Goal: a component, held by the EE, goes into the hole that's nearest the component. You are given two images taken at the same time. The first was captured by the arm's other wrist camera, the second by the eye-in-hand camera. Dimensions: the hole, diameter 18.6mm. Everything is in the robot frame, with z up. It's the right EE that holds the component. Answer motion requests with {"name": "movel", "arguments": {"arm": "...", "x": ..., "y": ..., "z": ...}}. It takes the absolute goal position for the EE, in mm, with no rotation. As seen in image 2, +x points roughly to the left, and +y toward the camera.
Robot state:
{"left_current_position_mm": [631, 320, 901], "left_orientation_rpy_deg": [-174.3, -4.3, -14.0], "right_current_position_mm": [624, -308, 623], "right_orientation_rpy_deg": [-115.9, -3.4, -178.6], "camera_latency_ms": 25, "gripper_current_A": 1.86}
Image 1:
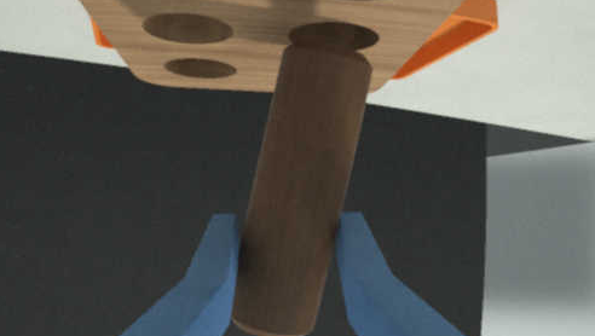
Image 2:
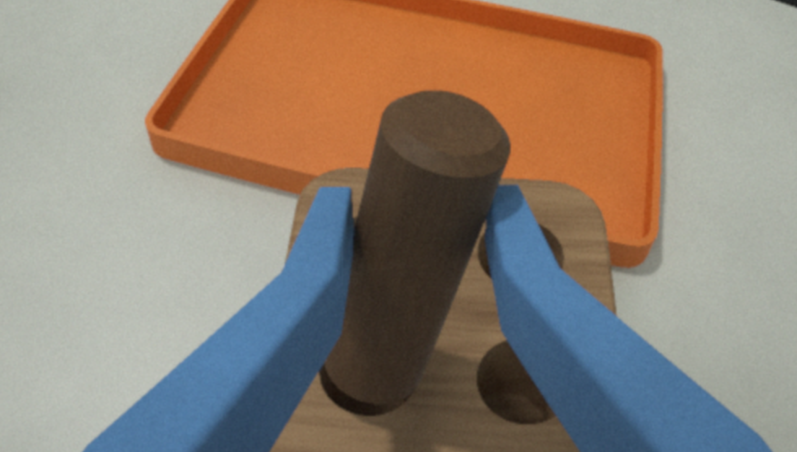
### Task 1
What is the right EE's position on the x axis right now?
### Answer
624 mm

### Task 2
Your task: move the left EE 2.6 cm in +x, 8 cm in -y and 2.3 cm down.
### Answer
{"name": "movel", "arguments": {"arm": "left", "x": 657, "y": 240, "z": 878}}

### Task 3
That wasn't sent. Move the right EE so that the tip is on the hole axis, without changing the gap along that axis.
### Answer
{"name": "movel", "arguments": {"arm": "right", "x": 625, "y": -309, "z": 623}}

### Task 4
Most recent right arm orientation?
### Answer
[-115.9, -3.4, -178.6]
